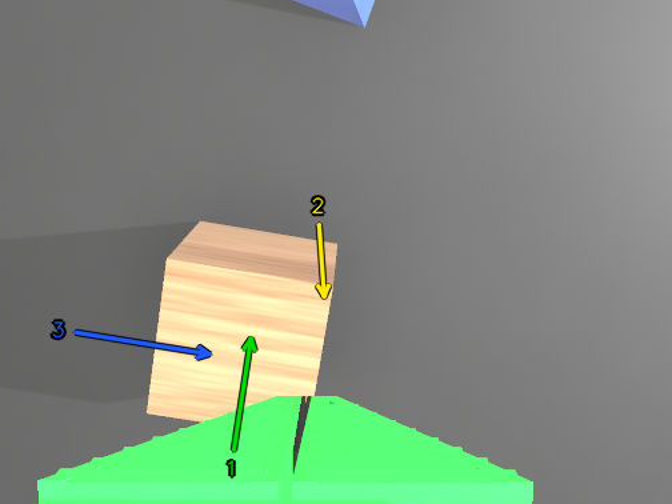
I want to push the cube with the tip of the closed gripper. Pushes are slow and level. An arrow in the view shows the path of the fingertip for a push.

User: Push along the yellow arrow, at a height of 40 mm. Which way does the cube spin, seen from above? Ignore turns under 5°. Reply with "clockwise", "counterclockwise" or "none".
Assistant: clockwise
